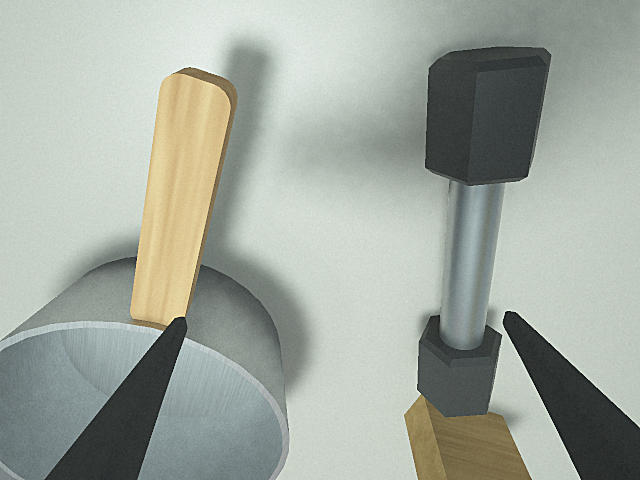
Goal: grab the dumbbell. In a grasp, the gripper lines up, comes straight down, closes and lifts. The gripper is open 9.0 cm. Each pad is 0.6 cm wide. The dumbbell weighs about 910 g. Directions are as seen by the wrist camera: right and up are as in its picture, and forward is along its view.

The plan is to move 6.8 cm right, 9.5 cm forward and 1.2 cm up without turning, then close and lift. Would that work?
Yes
